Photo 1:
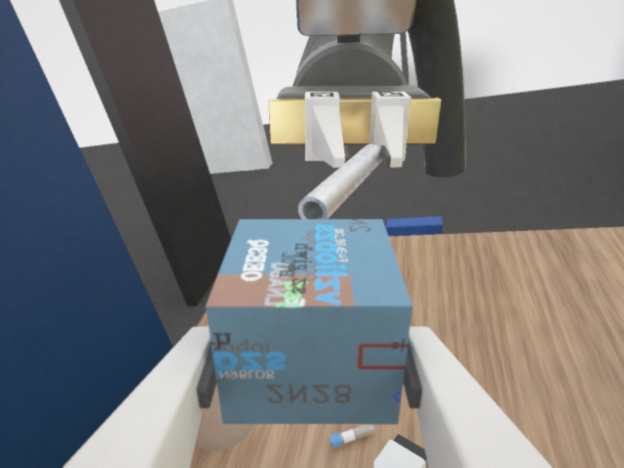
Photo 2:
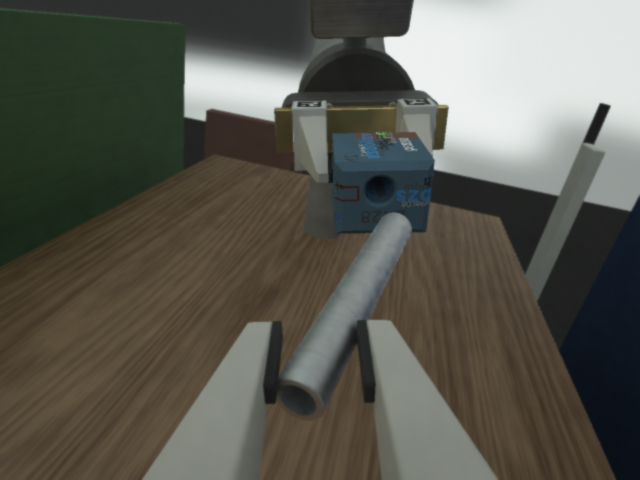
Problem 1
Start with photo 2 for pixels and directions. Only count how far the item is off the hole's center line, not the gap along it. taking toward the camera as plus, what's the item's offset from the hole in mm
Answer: -0.7 mm
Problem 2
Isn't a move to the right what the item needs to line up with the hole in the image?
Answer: No
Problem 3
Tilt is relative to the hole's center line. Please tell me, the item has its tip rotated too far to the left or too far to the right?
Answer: Too far to the right.
